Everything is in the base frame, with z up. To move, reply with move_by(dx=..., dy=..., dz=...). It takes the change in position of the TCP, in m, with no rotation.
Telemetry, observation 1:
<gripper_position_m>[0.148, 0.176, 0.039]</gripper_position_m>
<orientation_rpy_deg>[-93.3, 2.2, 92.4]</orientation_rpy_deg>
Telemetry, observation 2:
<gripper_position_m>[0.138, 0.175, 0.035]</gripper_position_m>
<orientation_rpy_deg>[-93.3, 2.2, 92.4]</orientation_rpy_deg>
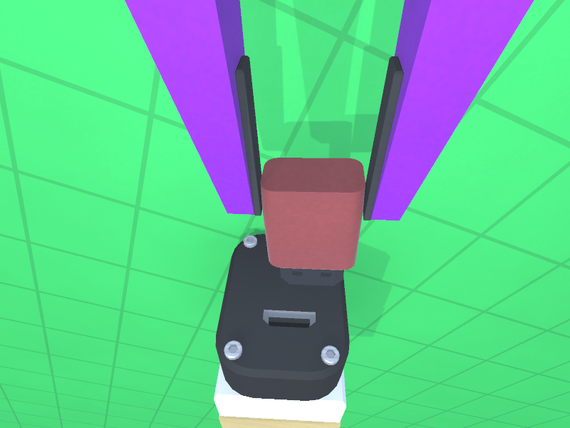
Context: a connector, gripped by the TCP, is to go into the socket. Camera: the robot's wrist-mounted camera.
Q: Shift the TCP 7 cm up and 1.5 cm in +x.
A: move_by(dx=0.015, dy=0.000, dz=0.070)
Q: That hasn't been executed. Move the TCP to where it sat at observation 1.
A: move_by(dx=0.010, dy=0.001, dz=0.004)
